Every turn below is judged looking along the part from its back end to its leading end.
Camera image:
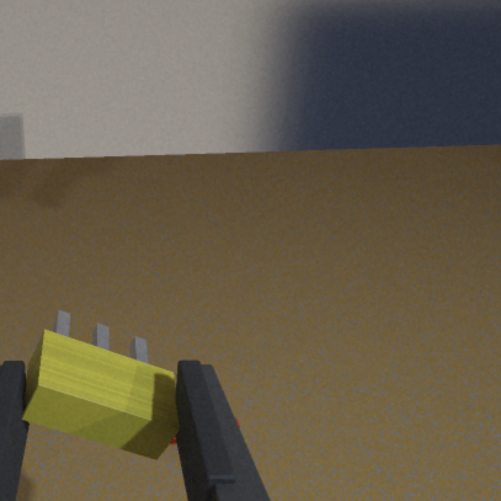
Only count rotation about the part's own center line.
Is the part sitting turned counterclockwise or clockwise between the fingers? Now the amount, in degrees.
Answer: Clockwise, 24°
